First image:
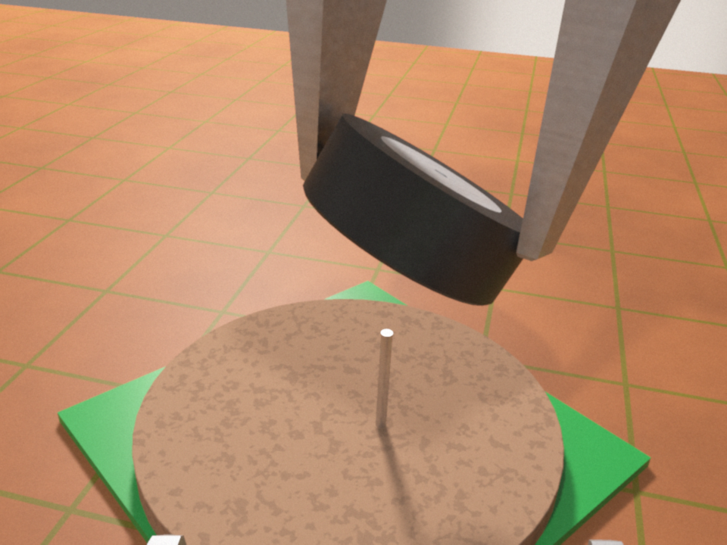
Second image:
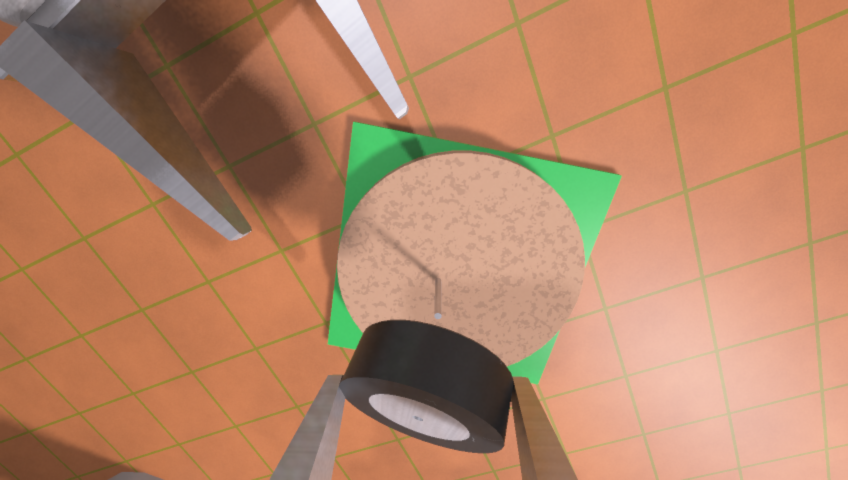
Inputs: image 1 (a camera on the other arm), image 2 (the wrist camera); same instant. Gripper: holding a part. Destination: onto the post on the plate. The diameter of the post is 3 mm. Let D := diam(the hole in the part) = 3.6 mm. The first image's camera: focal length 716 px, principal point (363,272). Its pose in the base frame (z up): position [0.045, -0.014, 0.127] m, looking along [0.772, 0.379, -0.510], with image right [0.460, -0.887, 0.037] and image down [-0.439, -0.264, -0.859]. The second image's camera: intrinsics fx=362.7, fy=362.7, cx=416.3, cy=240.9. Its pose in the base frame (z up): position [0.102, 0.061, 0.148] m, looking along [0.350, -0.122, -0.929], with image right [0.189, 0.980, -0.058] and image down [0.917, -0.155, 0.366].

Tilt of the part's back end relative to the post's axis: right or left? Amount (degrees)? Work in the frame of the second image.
left, 15°
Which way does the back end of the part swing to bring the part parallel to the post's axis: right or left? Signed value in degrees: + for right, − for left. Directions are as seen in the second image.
15
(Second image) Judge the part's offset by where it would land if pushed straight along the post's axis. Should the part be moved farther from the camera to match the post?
No
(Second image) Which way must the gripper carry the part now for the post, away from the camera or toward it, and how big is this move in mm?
Toward the camera, 1.0 mm.
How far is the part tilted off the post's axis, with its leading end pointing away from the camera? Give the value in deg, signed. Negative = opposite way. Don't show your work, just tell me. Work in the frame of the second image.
-27
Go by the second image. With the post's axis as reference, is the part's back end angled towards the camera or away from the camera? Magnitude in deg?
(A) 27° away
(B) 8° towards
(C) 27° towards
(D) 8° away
A
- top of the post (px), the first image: (386,332)
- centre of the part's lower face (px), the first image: (398,241)
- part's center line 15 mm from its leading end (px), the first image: (431,188)
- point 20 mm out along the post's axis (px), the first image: (391,266)
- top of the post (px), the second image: (437,316)
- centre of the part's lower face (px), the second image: (434,361)
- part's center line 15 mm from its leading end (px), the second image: (421,405)
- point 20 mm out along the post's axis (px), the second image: (437,347)
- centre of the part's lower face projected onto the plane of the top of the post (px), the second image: (435,318)
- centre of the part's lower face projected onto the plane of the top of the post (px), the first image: (392,332)
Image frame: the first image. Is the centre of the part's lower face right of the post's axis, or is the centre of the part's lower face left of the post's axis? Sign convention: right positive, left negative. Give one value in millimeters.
1.3
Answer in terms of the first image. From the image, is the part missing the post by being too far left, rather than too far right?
No
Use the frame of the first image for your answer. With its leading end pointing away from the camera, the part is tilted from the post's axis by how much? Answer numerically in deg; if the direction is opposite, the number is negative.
-14
